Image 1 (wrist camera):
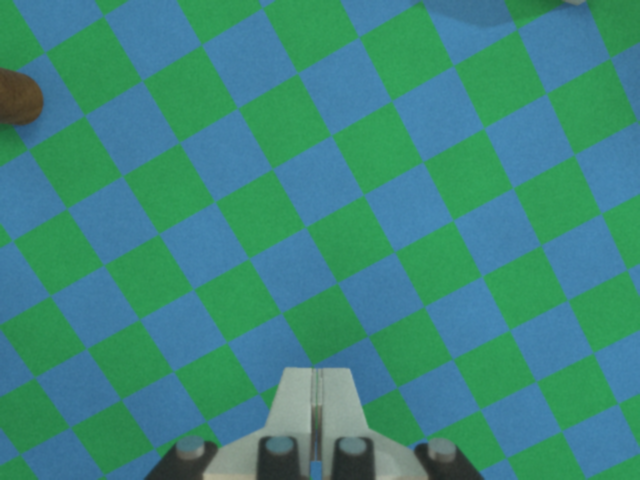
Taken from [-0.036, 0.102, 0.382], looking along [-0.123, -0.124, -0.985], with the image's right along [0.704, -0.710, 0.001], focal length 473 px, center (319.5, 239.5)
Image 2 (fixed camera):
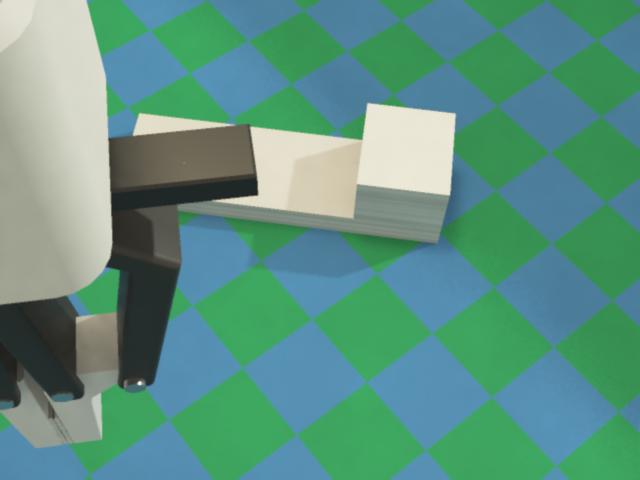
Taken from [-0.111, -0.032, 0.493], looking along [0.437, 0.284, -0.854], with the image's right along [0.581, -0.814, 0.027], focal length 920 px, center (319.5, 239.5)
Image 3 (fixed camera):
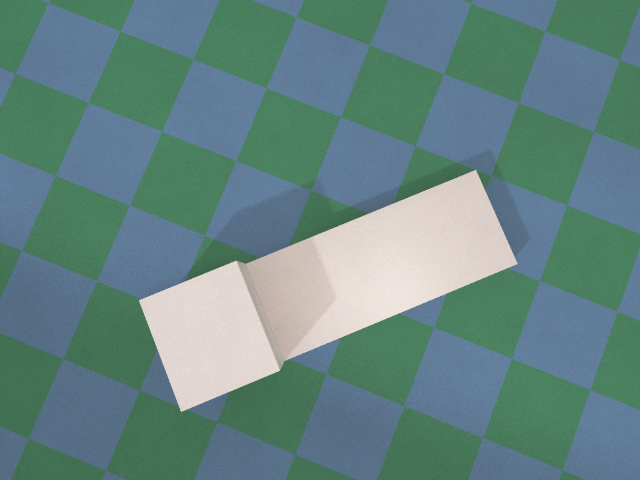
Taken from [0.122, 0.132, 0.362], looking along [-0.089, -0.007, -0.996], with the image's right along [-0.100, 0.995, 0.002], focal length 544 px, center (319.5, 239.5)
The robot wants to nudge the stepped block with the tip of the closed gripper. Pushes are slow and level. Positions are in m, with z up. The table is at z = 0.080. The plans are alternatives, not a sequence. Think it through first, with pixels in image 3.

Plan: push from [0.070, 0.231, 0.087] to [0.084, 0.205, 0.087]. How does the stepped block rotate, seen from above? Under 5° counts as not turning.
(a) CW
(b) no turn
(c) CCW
Center of mass: [295, 299]
Path: [522, 206] to [470, 228]
The line of the push goes through the center of mass.
That leaves almost no lever to turn it.
Answer: b

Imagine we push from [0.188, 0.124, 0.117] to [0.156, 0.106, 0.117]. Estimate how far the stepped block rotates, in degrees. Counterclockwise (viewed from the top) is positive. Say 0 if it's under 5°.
Center of mass: [295, 299]
Path: [286, 437] to [254, 358]
Looking along the push, its line passes 0.026 m left of the center of mass.
Pushing on the left turns it clockwise.
Answer: -9

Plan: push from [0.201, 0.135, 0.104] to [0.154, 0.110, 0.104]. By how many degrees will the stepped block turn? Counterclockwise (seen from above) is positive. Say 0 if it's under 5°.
Center of mass: [295, 299]
Path: [307, 458] to [265, 350]
Looking along the push, its line passes 0.022 m left of the center of mass.
Pushing on the left turns it clockwise.
Answer: -10
